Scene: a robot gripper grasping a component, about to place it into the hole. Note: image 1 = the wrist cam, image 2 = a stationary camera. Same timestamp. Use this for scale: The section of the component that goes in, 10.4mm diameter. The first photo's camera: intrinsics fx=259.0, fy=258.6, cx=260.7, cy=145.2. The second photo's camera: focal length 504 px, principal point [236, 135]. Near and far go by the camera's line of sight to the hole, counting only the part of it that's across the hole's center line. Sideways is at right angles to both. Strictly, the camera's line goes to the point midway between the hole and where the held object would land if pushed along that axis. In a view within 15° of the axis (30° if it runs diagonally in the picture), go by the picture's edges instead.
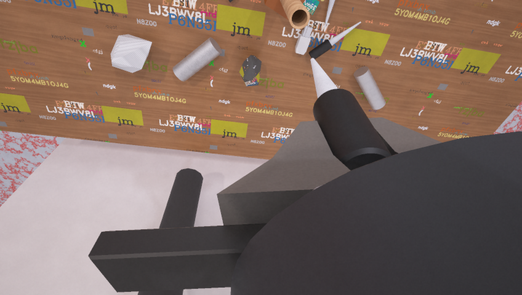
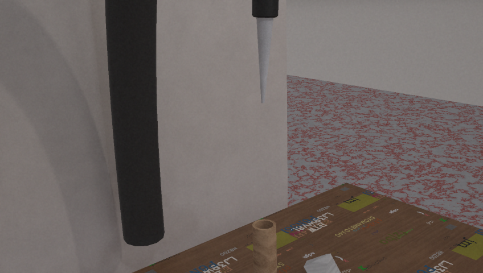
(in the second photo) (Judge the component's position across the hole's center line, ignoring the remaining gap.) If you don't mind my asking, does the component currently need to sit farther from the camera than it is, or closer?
closer
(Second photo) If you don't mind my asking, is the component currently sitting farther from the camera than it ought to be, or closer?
farther
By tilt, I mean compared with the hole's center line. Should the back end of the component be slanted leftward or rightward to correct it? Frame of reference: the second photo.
It should be slanted leftward.
